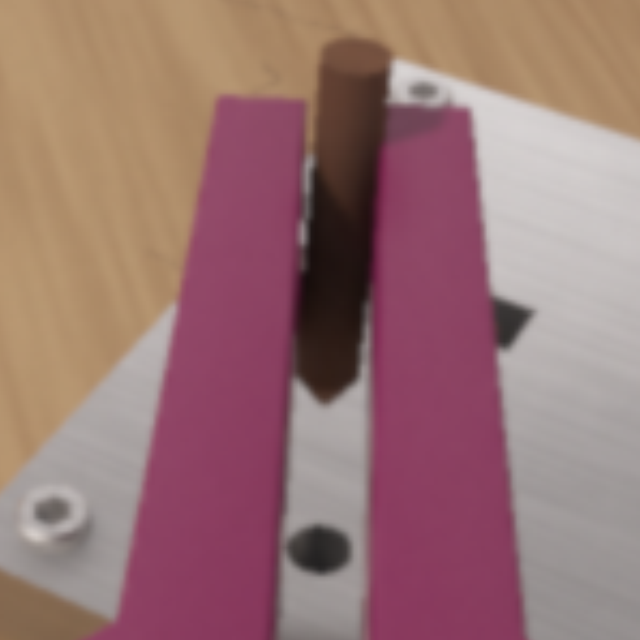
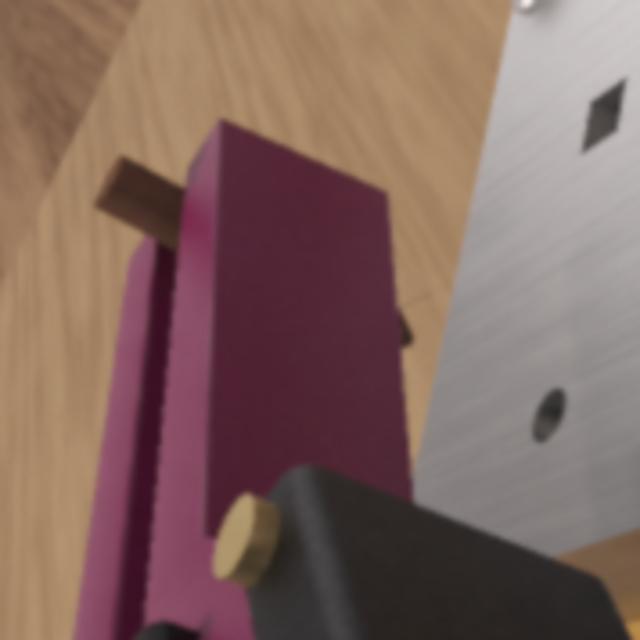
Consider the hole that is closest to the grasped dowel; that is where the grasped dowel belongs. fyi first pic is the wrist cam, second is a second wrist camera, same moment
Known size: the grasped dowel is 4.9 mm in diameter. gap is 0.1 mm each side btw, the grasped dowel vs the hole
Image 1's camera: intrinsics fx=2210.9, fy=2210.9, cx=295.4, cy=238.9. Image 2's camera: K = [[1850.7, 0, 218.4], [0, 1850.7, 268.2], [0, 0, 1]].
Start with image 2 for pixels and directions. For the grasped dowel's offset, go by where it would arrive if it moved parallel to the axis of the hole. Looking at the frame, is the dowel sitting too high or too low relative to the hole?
Too high

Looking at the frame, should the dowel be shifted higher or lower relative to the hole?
Lower

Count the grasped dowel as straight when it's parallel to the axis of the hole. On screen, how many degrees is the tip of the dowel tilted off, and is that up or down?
5°, down

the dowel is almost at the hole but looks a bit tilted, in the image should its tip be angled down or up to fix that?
its tip should be angled up.

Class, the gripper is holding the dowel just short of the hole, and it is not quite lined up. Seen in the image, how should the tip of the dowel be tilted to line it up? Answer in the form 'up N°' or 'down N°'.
up 5°

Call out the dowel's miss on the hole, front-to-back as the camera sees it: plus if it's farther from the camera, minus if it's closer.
+1.9 mm

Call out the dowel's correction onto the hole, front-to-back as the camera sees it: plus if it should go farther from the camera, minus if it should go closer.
-1.9 mm

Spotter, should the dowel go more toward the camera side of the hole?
Yes

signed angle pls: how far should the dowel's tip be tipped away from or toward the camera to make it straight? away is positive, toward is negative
+3°
